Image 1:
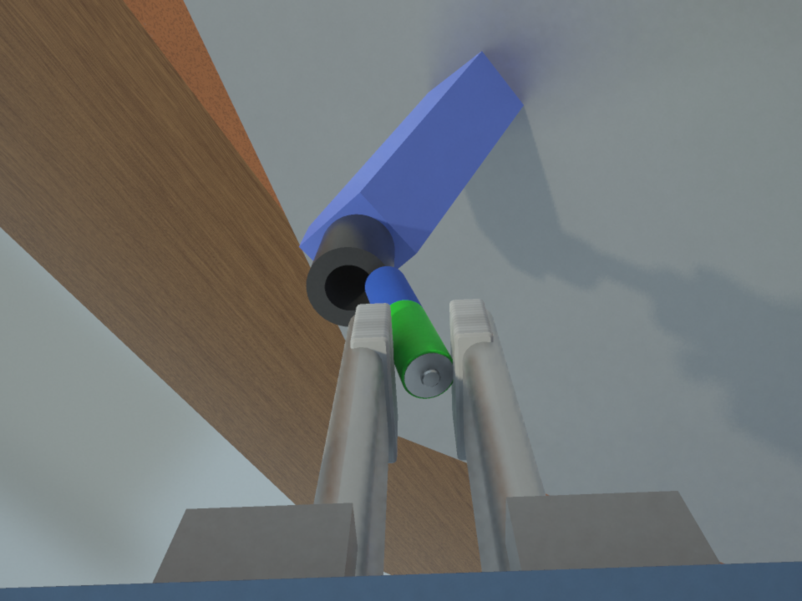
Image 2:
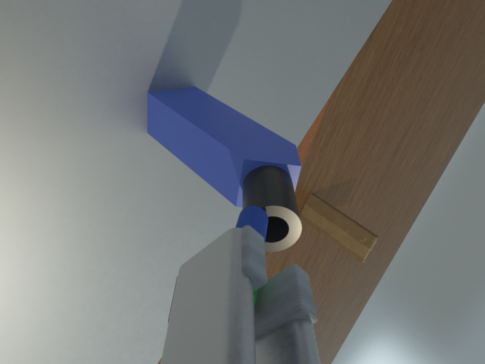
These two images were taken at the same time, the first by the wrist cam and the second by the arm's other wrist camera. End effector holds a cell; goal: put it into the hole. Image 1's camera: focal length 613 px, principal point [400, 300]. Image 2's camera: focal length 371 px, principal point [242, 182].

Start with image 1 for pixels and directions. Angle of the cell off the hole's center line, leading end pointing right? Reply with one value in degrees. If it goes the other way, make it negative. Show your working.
Leading end at [385, 285]
30 mm back along its center line: [412, 340]
If it were straight, that would be at [381, 342]
The difference has a component of 31.1 px right
At about 4.88 px/mm, that's 31.1 / 4.88 = 6.4 mm
Its back end leans asin(6.4 / 30) = 12° that way, so its leading end points left
Answer: -12

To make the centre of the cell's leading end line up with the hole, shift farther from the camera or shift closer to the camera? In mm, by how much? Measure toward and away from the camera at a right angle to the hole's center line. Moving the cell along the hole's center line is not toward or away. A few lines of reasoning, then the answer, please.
Image 1: leading end at [385, 285], hole at [349, 288]
Image 2: leading end at [253, 218], hole at [272, 229]
Let g be the gap along the axis, d the offset away from image 1's camera, and s the offset to the right in image 1
s ≈ 8.8 mm
In image 1 it looks -2.6 mm out along the axis: 0.4 g + 0.91 d - 0.07 s = -2.6
In image 2 it looks -4.6 mm out along the axis: 0.64 g - 0.32 d - 0.7 s = -4.6
Solving: g = 1.1 mm, d = -2.7 mm
Answer: Farther, 2.7 mm

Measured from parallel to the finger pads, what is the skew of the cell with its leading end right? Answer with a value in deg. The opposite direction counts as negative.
-12
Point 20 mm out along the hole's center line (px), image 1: [341, 323]
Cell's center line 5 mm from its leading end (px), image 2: [252, 225]
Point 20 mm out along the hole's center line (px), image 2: [276, 269]
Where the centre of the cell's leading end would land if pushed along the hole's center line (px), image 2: [253, 216]
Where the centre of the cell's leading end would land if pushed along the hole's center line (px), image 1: [385, 283]
